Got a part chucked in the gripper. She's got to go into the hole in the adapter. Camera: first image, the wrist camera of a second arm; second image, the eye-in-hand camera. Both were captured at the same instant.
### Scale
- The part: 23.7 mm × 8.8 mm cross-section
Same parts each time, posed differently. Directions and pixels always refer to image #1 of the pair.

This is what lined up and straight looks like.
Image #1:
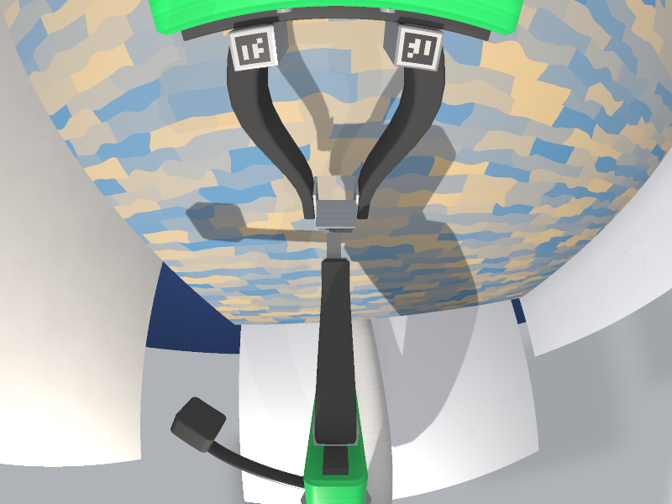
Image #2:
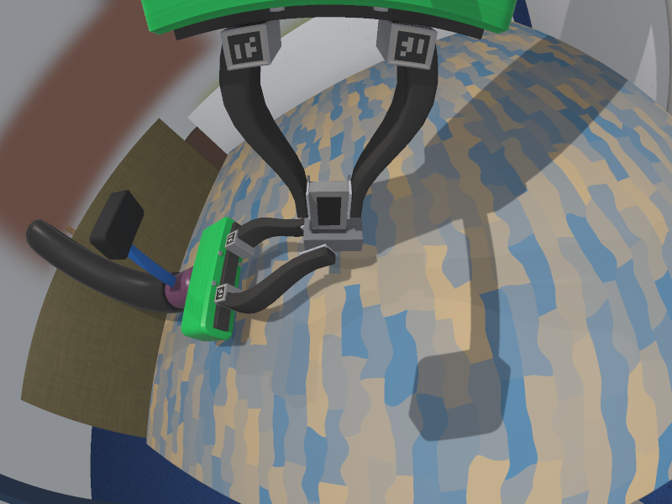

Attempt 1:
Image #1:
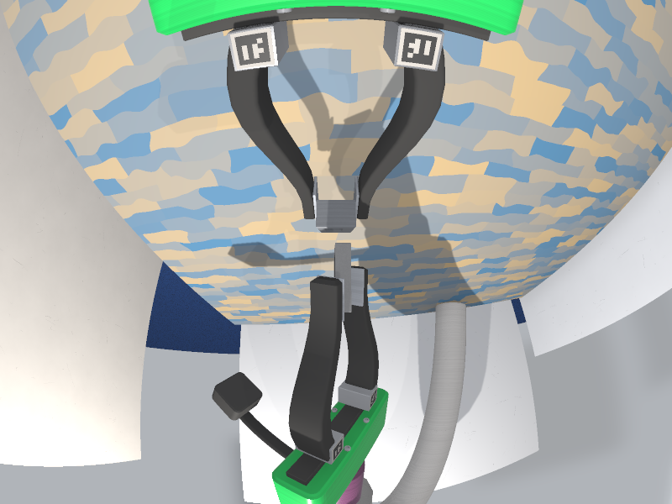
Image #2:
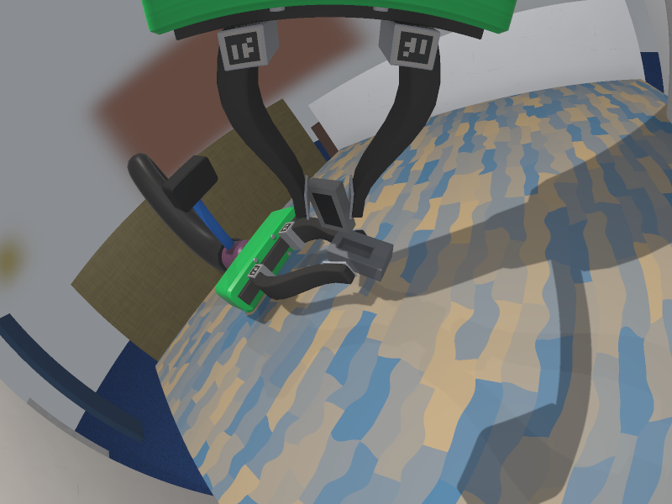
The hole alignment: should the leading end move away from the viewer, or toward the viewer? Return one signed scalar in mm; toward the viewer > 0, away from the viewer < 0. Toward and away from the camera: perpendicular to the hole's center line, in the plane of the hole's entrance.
-14.7
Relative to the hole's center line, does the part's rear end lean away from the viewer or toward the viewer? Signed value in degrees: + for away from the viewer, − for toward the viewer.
-10.2
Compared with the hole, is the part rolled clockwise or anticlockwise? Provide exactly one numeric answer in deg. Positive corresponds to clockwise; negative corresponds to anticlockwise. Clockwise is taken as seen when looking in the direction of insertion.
1.9
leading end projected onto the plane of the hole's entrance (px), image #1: (341, 228)
